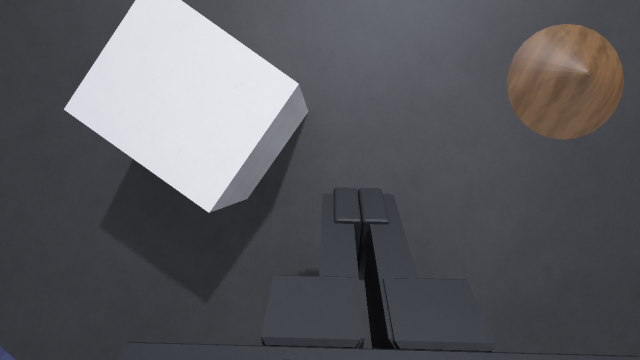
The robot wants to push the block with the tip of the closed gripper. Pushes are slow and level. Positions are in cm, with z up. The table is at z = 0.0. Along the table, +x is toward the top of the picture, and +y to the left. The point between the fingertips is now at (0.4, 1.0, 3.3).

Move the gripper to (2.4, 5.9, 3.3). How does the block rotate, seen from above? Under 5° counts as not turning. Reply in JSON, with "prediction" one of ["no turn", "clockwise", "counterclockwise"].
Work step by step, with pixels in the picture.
The push goes from (355, 217) to (220, 161).
In the picture, it goes mostly left.
The center of mass is at (208, 110). Projected to the push's height, it's at (197, 105).
The push's line passes below the center of mass.
Pushing left, below the center of mass, turns it clockwise.
Answer: {"prediction": "clockwise"}
